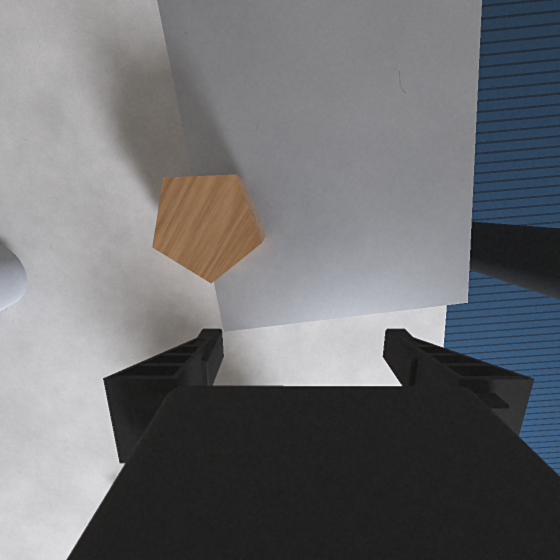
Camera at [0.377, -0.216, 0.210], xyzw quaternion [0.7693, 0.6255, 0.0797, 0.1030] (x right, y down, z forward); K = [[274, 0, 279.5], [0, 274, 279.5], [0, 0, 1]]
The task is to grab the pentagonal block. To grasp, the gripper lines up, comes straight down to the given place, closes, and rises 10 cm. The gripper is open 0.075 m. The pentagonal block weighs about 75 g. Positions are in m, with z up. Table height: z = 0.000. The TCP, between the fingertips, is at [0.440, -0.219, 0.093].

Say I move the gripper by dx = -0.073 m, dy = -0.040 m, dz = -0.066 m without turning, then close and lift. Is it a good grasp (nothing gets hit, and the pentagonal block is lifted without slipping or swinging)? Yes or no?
Yes

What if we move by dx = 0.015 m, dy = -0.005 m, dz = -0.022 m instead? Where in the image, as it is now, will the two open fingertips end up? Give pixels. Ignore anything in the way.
[229, 349] and [363, 349]

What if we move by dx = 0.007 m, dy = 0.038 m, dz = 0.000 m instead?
[306, 341] and [467, 341]

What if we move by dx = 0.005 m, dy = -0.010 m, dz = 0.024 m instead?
[190, 388] and [382, 389]

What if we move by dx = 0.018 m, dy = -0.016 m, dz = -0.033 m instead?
[217, 348] and [340, 348]
